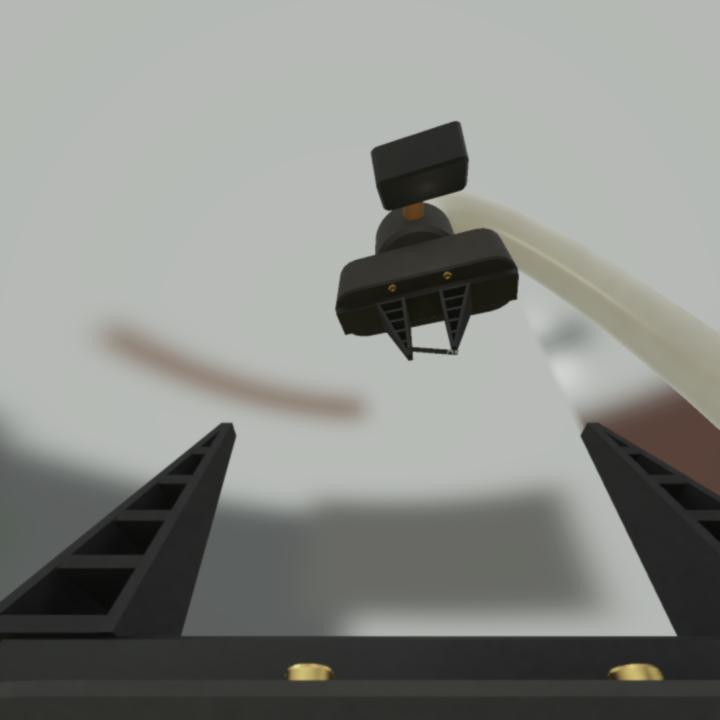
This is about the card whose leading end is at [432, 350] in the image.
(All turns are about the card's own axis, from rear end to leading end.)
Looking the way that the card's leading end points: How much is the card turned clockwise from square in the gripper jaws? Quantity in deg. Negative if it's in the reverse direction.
-15
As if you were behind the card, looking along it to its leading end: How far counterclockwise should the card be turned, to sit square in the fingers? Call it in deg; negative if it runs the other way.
-15
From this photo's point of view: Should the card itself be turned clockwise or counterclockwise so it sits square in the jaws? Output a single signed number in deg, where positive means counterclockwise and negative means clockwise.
15
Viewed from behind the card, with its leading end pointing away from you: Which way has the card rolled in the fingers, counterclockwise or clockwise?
counterclockwise
